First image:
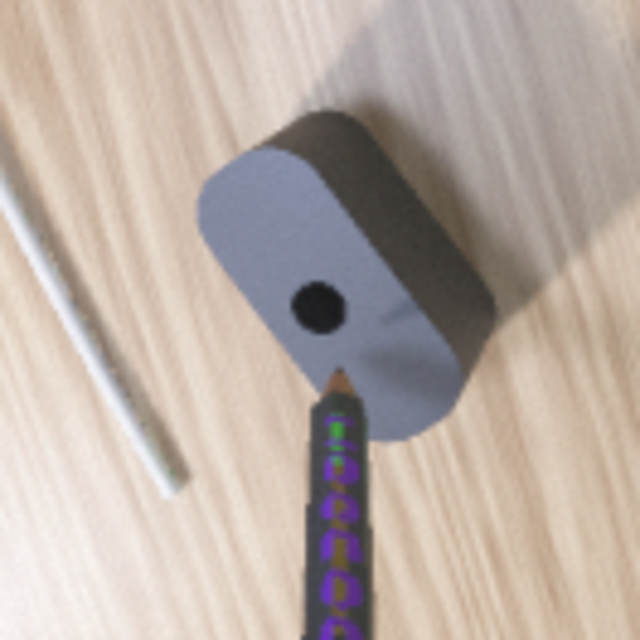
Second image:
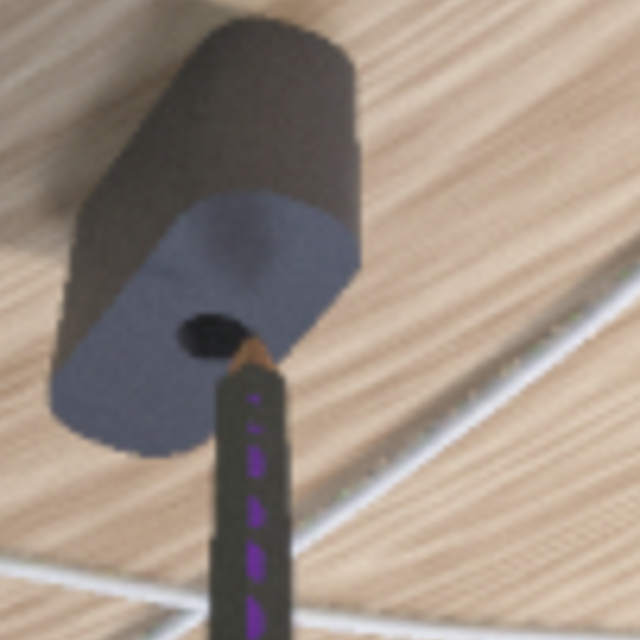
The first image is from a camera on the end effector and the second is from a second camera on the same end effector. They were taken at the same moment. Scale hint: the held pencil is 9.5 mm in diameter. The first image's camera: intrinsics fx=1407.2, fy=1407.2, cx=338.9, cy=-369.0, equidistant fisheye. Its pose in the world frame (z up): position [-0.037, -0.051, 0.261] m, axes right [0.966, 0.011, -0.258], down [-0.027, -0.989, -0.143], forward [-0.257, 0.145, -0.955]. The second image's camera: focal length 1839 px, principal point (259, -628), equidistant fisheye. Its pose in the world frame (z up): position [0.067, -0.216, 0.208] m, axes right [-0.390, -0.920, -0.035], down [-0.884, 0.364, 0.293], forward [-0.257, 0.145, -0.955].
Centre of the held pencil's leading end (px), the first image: (339, 367)
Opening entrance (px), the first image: (319, 308)
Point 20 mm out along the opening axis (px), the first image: (284, 346)
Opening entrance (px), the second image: (213, 338)
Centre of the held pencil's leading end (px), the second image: (253, 332)
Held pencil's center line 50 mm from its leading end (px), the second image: (252, 560)
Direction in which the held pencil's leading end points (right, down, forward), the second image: [0.00, 0.00, 1.00]
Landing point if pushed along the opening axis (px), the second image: (255, 299)
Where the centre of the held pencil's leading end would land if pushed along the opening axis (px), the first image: (348, 355)

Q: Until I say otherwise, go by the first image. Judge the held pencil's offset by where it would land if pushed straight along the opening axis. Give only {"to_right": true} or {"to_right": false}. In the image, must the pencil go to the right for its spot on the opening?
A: {"to_right": false}

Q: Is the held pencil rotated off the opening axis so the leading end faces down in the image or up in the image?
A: Up

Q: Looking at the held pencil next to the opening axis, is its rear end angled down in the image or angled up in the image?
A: Down

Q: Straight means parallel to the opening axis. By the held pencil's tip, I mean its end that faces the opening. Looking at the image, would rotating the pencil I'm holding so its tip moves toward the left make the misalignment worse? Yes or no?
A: Yes

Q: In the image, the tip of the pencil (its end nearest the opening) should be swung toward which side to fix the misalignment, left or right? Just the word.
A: right

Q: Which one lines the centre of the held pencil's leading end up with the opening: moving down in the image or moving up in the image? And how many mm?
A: Up, 8.3 mm

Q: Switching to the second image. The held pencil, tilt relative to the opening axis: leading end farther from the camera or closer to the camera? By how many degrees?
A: Farther, 17.1°
